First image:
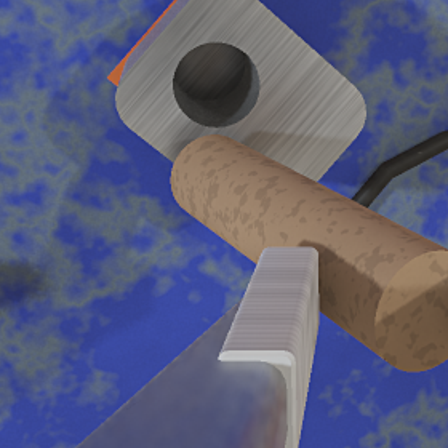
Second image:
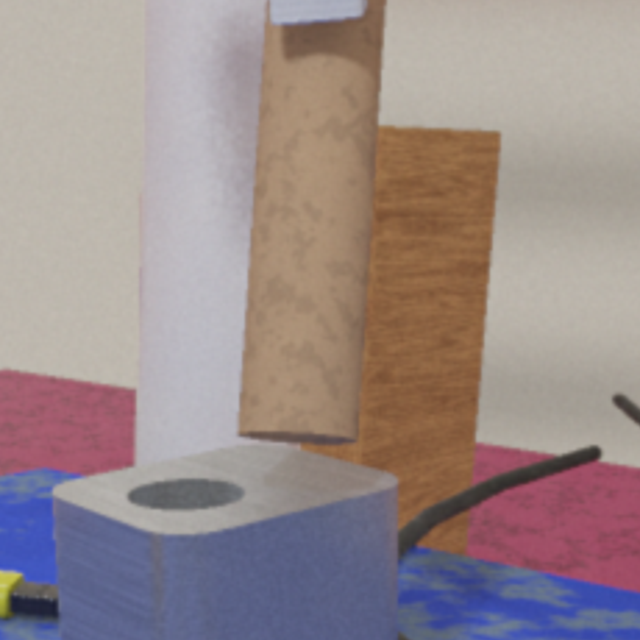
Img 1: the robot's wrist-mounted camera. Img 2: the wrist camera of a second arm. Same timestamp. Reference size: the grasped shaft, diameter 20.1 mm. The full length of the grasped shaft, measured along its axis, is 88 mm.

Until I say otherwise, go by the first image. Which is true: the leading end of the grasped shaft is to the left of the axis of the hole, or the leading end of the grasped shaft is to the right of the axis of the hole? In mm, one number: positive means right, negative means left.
-3

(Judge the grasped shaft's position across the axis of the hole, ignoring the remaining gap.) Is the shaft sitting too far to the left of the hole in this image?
Yes

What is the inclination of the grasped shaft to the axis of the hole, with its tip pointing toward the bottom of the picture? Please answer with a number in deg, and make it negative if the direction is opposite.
-2

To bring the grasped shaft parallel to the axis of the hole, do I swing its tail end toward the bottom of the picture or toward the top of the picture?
up

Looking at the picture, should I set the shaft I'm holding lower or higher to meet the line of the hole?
higher

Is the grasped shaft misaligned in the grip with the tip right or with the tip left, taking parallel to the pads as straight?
left

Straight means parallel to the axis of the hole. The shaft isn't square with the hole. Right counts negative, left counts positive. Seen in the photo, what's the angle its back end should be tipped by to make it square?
19°
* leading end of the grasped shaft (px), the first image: [211, 176]
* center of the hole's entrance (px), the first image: [216, 85]
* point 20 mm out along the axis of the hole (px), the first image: [221, 98]
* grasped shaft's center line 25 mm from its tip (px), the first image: [257, 204]
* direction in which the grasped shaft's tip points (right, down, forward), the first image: [-0.54, -0.23, 0.81]
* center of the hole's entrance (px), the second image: [185, 494]
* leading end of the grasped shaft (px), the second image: [297, 438]
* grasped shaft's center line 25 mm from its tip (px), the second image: [306, 291]
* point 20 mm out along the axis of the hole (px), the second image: [181, 381]
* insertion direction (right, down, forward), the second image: [0.05, 0.96, 0.27]
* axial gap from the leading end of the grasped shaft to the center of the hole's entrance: 11 mm
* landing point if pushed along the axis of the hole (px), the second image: [297, 500]
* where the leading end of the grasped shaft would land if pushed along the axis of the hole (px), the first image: [209, 165]
